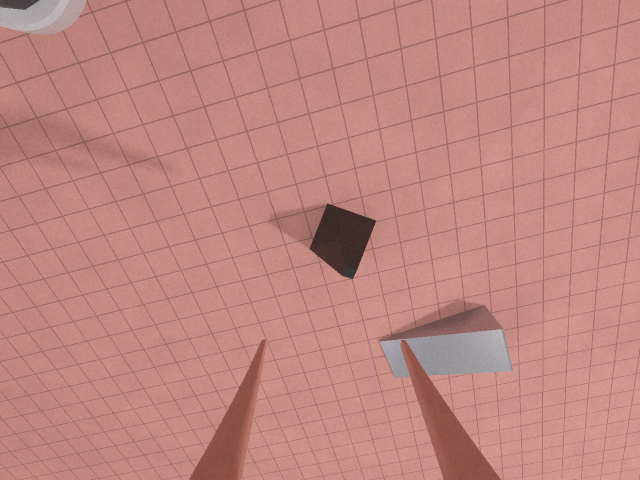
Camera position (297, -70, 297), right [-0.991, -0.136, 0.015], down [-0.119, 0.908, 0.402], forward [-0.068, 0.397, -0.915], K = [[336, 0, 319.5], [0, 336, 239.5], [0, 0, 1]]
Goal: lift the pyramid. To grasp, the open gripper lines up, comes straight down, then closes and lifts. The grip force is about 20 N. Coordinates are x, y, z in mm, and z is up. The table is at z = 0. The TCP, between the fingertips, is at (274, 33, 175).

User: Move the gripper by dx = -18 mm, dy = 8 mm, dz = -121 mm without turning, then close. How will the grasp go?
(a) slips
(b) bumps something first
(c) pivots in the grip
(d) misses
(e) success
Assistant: a

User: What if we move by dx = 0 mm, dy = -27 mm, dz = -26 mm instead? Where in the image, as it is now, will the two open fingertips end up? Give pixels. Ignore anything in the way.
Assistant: (277, 264) and (400, 265)

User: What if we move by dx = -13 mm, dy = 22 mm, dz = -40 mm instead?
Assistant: (294, 327) and (398, 328)

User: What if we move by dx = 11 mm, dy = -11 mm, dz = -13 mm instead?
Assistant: (248, 304) and (377, 304)

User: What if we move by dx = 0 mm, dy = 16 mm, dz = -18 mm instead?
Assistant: (268, 342) and (386, 342)
